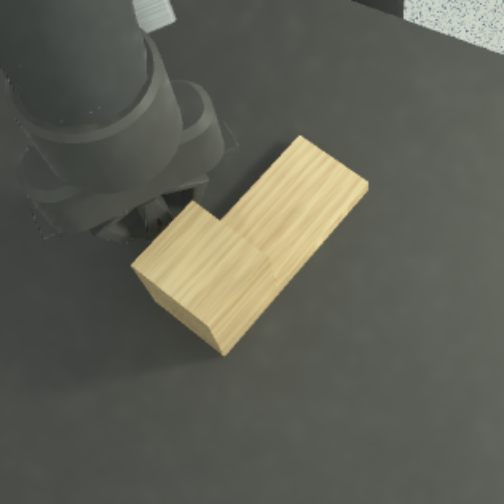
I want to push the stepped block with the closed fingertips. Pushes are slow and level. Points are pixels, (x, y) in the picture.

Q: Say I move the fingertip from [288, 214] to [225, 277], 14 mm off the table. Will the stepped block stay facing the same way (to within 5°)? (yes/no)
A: yes
